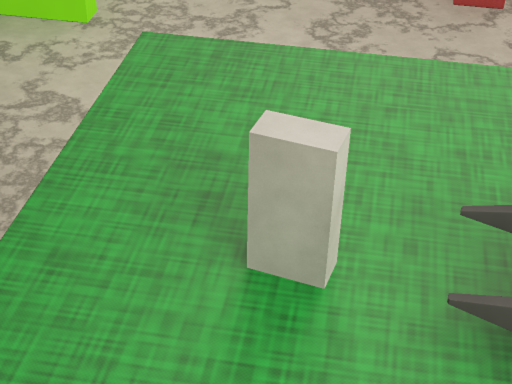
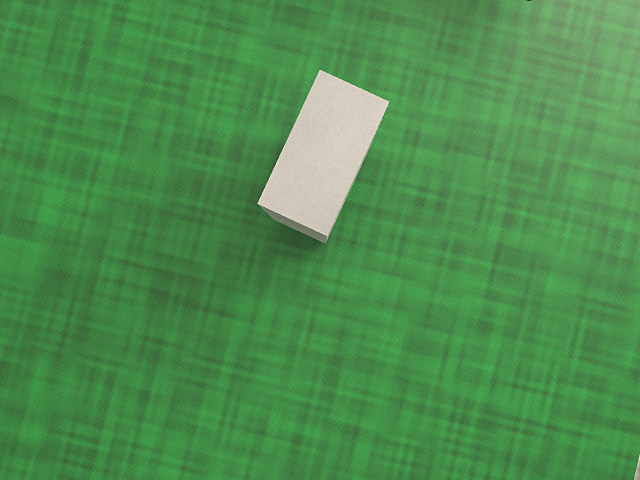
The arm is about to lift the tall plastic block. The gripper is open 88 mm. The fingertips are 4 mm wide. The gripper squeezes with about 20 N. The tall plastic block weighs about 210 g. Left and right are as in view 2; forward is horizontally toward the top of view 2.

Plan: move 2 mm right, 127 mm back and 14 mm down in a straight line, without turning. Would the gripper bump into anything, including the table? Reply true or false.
true
